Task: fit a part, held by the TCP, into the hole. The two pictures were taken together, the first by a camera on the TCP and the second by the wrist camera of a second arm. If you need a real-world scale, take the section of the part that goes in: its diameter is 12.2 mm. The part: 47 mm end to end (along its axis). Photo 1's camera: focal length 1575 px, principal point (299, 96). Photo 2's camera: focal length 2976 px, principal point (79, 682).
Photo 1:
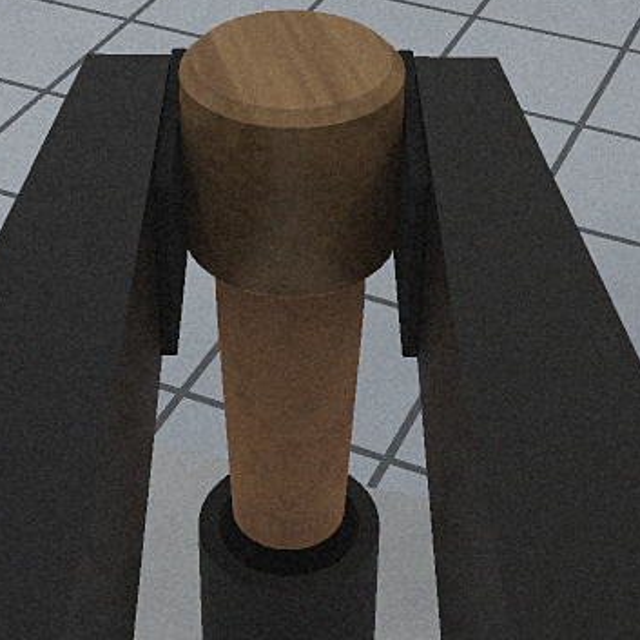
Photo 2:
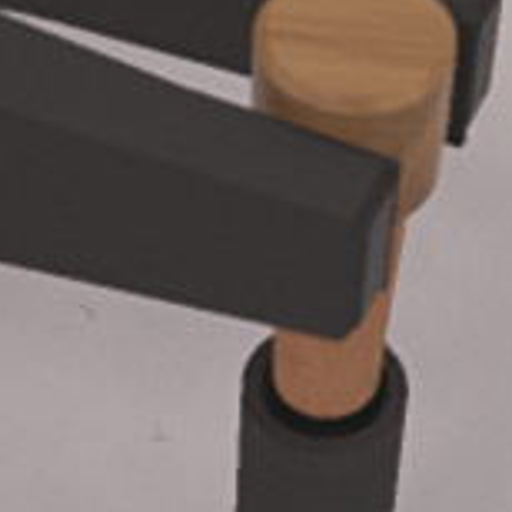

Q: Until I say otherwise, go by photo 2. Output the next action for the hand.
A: It's lined up and straight, so slide it straight in.
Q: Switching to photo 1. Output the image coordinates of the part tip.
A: (288, 507)
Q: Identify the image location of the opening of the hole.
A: (289, 521)
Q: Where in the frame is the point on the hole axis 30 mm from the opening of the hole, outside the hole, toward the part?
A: (290, 255)
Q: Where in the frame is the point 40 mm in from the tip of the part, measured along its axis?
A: (291, 131)
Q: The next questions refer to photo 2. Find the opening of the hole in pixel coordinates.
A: (324, 386)
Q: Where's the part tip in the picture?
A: (326, 375)
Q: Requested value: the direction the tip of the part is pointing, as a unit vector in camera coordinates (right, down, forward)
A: [0.02, 0.53, 0.85]
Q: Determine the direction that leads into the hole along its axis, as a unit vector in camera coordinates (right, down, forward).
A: [0.02, 0.53, 0.85]
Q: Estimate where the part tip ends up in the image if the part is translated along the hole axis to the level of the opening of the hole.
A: (325, 386)
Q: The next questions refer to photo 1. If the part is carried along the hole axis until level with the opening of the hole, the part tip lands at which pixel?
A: (288, 521)
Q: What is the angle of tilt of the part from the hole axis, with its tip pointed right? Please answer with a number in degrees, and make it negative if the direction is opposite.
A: 0
